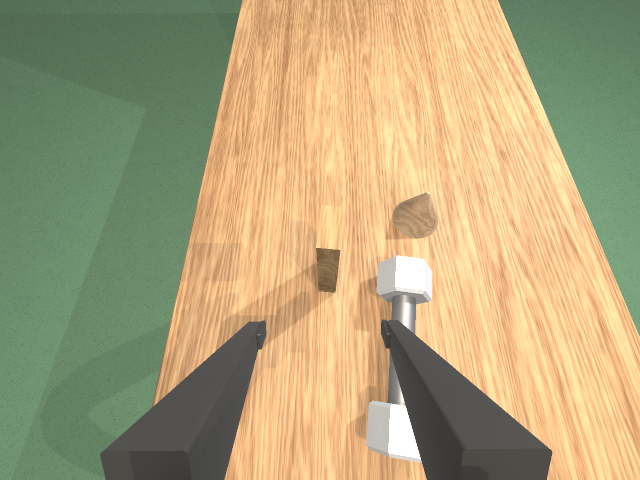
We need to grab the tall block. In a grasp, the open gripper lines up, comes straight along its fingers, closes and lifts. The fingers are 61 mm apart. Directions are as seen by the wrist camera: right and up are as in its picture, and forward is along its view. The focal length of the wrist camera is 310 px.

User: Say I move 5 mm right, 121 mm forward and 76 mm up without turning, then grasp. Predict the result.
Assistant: It's held firmly, and lifts cleanly.

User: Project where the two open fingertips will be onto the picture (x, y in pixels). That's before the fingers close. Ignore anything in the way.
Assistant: (294, 207) and (360, 207)

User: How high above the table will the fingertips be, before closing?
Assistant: 102 mm

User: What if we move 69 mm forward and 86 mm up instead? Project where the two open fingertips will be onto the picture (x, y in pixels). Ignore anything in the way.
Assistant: (282, 187) and (363, 186)

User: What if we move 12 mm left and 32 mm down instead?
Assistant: (243, 387) and (358, 387)

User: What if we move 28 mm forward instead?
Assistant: (273, 314) and (372, 314)

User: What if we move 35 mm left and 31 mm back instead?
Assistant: (173, 347) and (314, 346)

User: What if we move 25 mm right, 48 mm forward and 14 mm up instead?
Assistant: (315, 286) and (404, 285)

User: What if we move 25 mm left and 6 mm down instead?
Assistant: (219, 338) and (333, 337)

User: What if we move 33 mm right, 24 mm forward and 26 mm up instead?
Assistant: (327, 273) and (427, 272)

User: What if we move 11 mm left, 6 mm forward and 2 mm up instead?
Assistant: (248, 319) and (358, 318)
